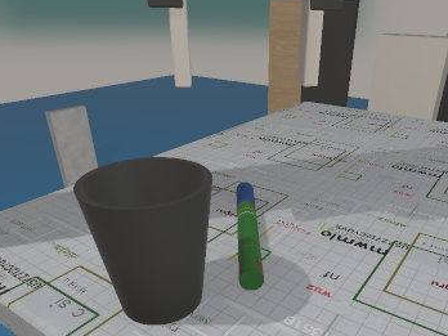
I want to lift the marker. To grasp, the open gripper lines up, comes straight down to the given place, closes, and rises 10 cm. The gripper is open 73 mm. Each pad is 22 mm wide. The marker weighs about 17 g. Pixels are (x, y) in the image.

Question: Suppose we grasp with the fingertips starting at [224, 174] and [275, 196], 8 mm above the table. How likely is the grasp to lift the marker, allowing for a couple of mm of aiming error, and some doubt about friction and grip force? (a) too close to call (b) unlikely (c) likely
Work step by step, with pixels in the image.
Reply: Way in: clear.
The fingers overlap it by 8 mm from their tips.
They only catch its edge, so the first finger pushes it aside.
Answer: b
